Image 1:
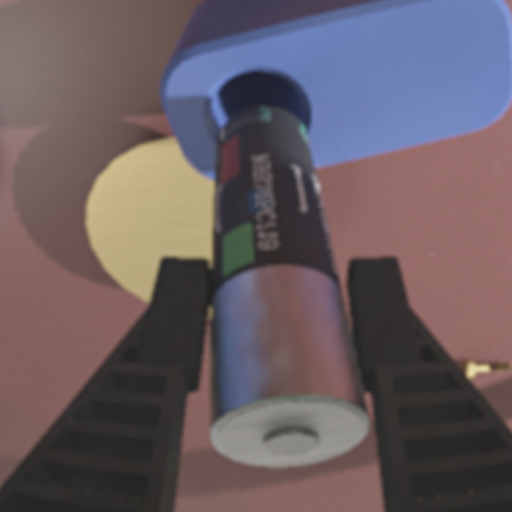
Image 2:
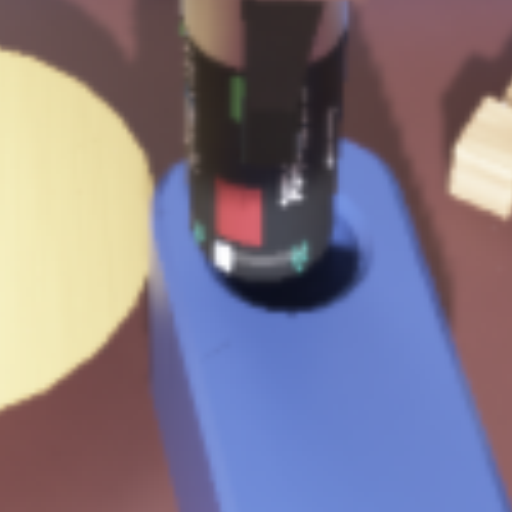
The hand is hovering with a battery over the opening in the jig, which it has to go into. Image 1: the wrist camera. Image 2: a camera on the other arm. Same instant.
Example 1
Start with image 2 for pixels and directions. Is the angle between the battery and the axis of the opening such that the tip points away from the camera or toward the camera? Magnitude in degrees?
away, 4°
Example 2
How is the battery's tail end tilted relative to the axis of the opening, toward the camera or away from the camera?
toward
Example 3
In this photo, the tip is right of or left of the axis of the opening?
left
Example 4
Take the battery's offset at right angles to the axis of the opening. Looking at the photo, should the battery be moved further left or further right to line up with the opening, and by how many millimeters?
Further right, 4 mm
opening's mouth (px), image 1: [257, 116]
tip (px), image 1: [262, 146]
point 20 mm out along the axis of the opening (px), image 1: [253, 162]
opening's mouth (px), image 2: [287, 243]
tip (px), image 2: [262, 219]
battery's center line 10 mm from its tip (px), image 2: [262, 179]
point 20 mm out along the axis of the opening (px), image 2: [295, 156]
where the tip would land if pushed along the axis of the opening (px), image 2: [260, 248]
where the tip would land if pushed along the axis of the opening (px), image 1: [263, 131]
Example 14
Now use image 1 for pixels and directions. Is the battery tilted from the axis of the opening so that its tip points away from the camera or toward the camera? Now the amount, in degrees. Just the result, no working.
toward, 1°
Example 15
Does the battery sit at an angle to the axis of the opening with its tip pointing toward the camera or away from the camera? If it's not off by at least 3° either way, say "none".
none
